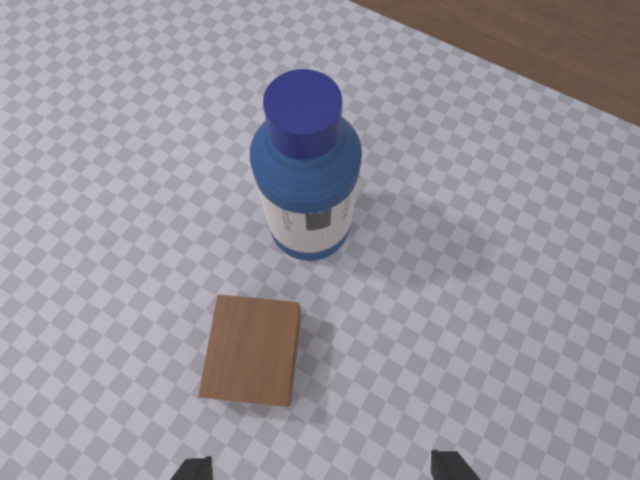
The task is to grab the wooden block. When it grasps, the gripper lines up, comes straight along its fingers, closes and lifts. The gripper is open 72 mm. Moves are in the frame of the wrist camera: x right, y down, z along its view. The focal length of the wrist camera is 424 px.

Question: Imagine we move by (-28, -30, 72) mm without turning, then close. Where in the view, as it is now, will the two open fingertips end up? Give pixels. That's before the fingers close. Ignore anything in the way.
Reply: (194, 329) and (338, 325)

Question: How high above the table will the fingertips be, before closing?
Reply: 17 mm

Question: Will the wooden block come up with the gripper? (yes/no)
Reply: yes
